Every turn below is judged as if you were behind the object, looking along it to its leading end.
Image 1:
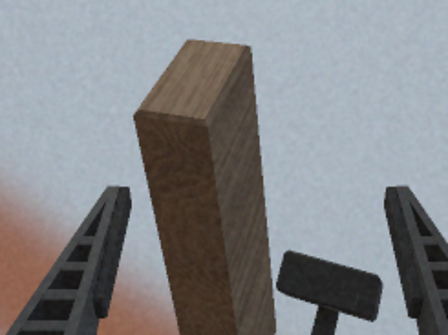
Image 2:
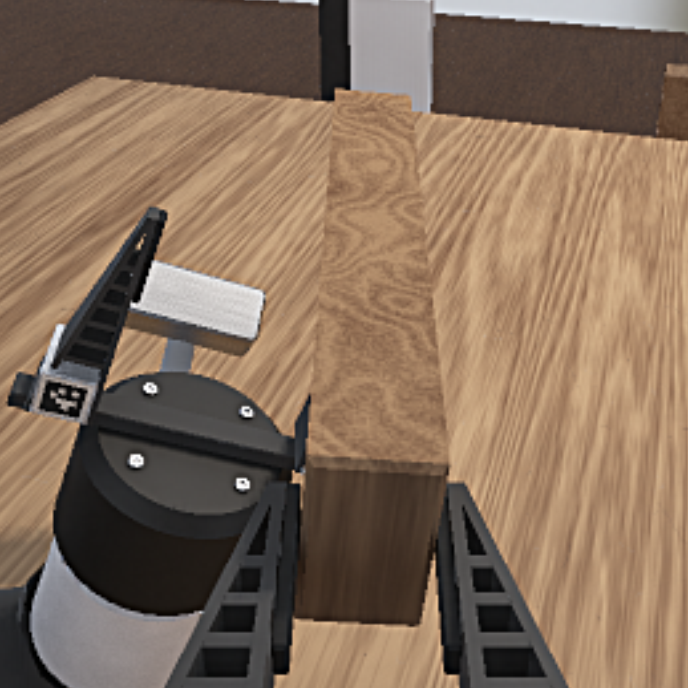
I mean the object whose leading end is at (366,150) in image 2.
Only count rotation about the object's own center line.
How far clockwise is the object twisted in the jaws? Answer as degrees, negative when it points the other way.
5
